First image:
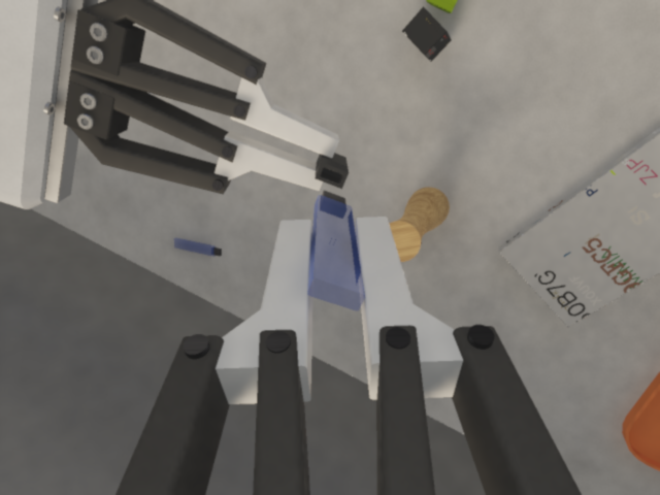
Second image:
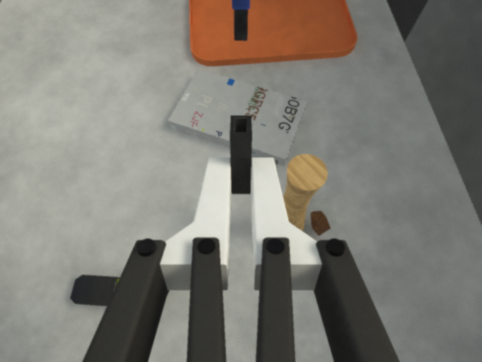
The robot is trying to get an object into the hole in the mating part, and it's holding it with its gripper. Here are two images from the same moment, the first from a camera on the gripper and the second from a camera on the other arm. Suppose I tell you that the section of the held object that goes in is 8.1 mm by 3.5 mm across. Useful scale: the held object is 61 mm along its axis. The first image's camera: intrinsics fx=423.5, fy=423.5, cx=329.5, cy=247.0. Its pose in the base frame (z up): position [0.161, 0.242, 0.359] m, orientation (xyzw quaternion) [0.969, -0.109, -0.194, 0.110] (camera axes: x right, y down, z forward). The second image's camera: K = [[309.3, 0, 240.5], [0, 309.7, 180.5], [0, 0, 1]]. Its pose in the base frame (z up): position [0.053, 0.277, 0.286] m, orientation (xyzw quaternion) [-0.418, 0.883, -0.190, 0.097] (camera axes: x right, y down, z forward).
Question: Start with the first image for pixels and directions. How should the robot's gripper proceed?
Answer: It's lined up and straight, so push it straight in.
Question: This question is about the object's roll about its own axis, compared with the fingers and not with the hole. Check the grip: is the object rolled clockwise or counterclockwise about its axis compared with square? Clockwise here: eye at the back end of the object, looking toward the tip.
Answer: clockwise
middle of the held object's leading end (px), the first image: (332, 198)
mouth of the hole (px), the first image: (331, 175)
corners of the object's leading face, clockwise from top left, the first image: (324, 189), (345, 198), (341, 206), (320, 198)
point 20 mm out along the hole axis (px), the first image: (332, 191)
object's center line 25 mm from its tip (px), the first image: (333, 227)
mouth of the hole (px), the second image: (241, 124)
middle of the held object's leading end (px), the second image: (240, 36)
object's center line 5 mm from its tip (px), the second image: (240, 15)
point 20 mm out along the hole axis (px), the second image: (241, 64)
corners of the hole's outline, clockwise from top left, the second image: (235, 117), (246, 117), (247, 131), (234, 131)
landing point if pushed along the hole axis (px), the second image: (240, 124)
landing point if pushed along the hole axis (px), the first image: (331, 175)
